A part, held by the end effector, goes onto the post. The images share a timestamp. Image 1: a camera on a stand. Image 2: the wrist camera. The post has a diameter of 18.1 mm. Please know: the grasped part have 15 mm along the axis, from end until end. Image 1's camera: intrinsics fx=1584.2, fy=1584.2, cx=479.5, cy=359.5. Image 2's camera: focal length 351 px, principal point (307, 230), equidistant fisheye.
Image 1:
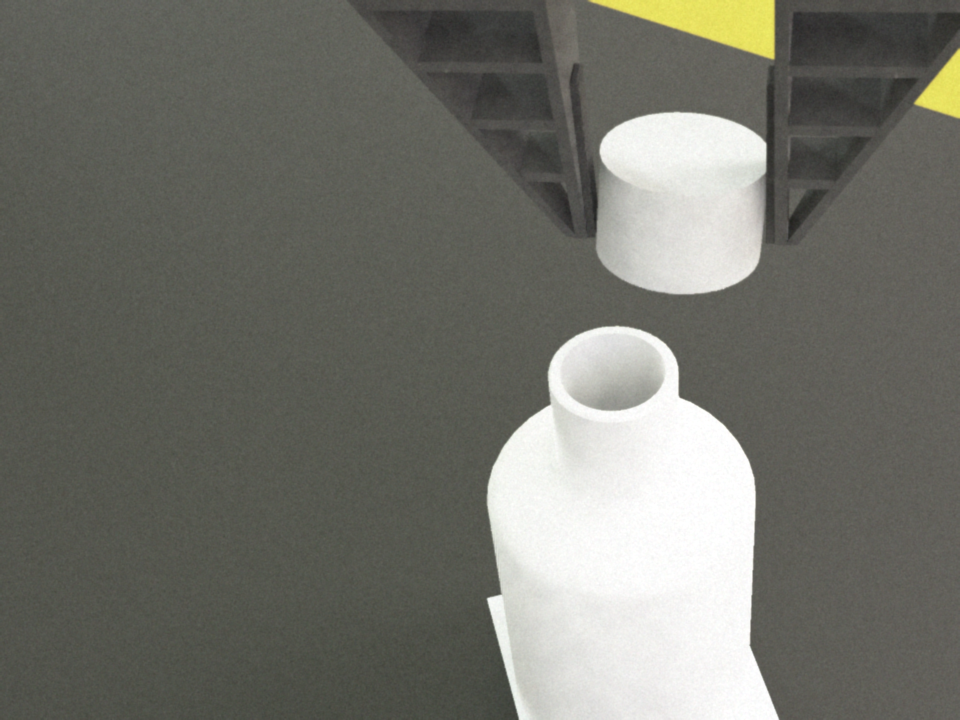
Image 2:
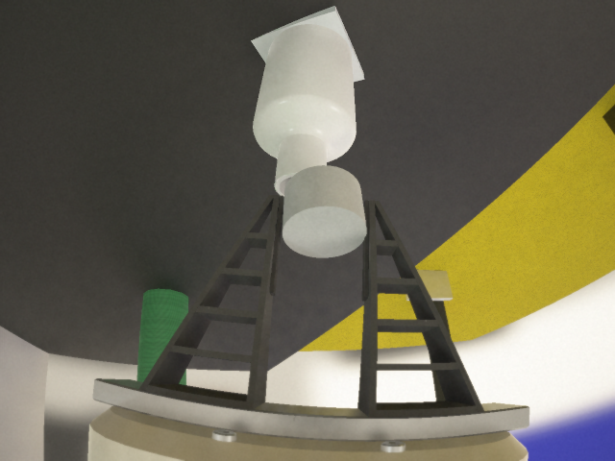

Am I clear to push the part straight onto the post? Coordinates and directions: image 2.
No. Tilt the part's back end 3° to the left and 11° away from the viewer, pivoting on its leading end. Move the part 7.3 mm to the left and 14.3 mm away from the viewer. Then slide it straight on.
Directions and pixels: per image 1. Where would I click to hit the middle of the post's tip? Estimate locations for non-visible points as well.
(612, 371)
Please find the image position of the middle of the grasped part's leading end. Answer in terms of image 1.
(677, 249)
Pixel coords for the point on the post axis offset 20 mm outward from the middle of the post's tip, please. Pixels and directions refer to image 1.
(606, 268)
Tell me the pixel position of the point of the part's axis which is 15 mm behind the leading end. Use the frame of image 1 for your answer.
(684, 155)
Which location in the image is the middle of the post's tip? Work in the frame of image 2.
(300, 188)
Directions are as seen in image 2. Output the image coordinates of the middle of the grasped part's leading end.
(322, 193)
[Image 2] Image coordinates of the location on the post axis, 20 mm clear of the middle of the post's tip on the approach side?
(296, 240)
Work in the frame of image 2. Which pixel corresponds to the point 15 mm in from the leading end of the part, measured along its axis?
(324, 233)
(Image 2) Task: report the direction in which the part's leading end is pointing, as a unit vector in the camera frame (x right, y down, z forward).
[-0.01, -0.79, 0.62]
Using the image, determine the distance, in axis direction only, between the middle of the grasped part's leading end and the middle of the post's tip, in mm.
10.7 mm
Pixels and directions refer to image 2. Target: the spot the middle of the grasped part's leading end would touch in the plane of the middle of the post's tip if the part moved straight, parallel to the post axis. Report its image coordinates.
(323, 164)
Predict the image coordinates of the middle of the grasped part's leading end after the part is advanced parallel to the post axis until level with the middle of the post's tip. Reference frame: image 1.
(678, 303)
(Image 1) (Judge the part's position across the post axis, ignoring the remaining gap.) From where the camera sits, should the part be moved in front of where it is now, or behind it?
in front
